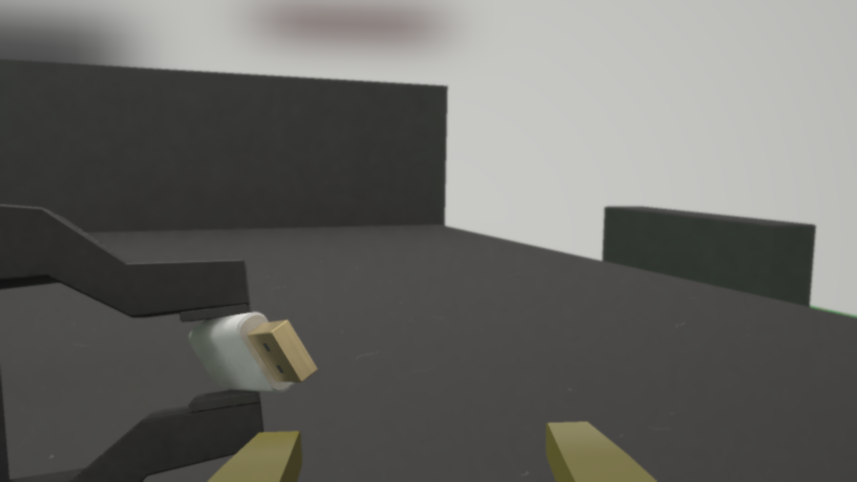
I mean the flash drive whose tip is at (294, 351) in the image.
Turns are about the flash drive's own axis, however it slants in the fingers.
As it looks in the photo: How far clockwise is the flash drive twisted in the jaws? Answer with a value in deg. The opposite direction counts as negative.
-26
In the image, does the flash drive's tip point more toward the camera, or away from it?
Toward
